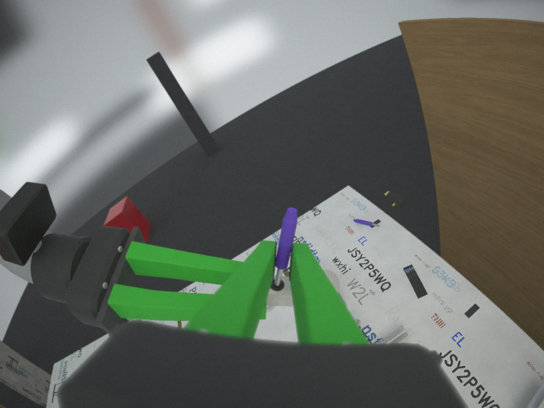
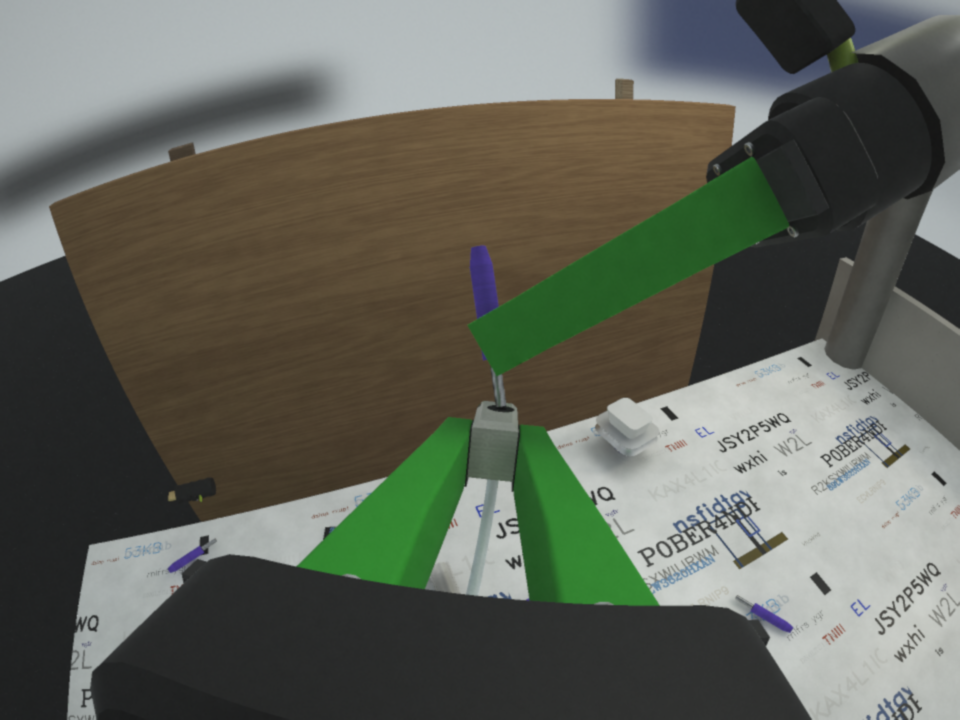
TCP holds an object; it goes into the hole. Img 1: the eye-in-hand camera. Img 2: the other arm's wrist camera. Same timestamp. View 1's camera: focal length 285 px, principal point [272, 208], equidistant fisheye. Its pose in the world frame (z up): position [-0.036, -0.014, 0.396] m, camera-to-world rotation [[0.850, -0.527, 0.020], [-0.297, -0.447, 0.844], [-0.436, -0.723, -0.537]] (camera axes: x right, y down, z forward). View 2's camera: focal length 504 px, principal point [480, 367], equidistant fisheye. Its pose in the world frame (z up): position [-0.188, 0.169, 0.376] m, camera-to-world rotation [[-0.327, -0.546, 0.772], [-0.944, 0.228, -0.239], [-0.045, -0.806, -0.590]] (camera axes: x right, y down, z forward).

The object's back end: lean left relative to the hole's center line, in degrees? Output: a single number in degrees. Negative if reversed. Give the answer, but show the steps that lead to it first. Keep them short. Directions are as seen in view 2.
Tip at [501, 407]
50 mm back along its center line: [481, 271]
If it were straight, that would be at [515, 269]
The difference has a component of 33.2 px left
At about 2.78 px/mm, that's 33.2 / 2.78 = 11.9 mm
Its back end leans asin(11.9 / 50) = 14° that way, so its tip points right
So: 14
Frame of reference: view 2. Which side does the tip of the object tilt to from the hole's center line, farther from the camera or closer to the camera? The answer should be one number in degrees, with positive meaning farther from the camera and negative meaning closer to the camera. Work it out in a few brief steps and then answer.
If it were straight, the object would be seen about 76° from end-on
It's seen about 83° from end-on
Its back end leans 83 - 76 = 7° farther from the camera, so its tip points closer to the camera
So: -7
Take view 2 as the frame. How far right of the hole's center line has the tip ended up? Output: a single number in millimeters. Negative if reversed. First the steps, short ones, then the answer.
Tip at [501, 407], hole at [500, 408]
Gap along the axis ≈ 0.5 mm
Pushed straight in, it lands at [501, 408]
Its miss has a component of 0.2 px right
Scale that way ≈ 2.73 px/mm
Offset = 0.2 / 2.73 = 0.1 mm
So: 0.1
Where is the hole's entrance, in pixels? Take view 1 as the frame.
[277, 284]
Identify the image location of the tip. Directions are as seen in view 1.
[277, 284]
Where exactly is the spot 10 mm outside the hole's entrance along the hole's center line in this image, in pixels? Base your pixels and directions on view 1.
[277, 277]
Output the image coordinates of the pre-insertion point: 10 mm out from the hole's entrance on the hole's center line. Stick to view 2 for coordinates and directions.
[503, 382]
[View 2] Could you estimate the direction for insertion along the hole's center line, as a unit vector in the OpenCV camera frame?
[-0.09, 0.98, 0.16]
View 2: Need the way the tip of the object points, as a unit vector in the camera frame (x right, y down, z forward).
[0.14, 0.99, 0.04]
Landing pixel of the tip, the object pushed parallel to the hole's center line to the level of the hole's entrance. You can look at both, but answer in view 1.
[277, 284]
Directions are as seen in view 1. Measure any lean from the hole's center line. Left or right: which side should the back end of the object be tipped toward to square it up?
Left
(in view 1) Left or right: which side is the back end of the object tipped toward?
Right
